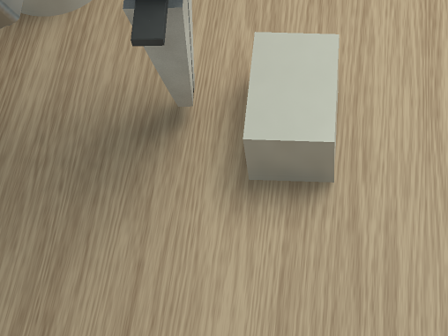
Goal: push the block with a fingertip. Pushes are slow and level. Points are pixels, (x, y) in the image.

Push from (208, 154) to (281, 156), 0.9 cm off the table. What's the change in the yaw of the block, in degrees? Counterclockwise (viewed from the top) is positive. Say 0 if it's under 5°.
23
